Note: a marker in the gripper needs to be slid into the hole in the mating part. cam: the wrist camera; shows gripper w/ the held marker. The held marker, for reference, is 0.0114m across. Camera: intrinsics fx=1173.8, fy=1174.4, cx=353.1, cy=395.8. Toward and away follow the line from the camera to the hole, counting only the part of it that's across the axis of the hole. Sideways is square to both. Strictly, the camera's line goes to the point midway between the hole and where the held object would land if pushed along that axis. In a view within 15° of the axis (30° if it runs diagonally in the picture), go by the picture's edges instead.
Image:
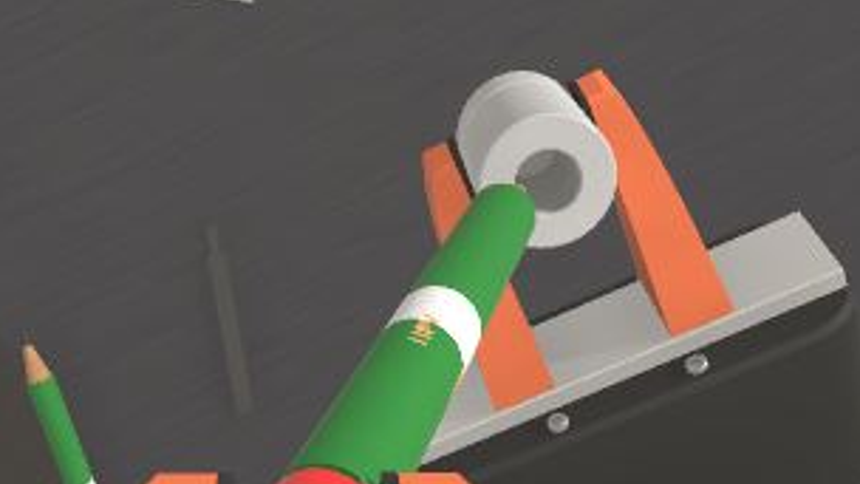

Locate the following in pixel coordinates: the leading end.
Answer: (520, 185)
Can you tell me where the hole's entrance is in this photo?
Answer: (547, 183)
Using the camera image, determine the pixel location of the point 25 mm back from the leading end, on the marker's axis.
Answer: (496, 226)
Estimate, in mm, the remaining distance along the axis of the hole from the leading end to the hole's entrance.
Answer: 0.5 mm
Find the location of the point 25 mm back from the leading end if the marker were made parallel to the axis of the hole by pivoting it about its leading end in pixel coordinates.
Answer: (544, 231)
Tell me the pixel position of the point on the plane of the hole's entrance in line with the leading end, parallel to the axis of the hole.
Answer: (520, 184)
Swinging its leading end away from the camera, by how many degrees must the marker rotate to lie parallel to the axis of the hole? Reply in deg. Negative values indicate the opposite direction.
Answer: -11
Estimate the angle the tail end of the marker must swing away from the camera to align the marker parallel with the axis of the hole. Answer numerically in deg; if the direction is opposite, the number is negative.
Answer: +11
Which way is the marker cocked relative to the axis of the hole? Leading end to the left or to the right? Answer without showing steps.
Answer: right
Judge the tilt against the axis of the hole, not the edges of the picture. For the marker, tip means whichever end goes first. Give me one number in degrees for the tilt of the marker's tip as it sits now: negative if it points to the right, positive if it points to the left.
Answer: -14°
